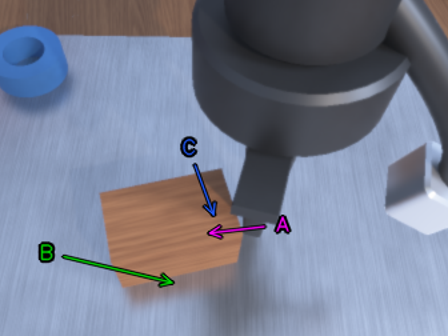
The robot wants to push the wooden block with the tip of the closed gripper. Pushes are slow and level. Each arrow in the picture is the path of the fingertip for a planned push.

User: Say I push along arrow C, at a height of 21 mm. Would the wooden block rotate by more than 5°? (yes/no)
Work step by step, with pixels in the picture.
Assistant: The push goes from [195, 165] to [213, 214].
In the picture, it goes mostly down.
The center of mass is at [171, 229].
The push's line passes right of the center of mass.
Pushing down, right of the center of mass, turns it clockwise.
Answer: yes
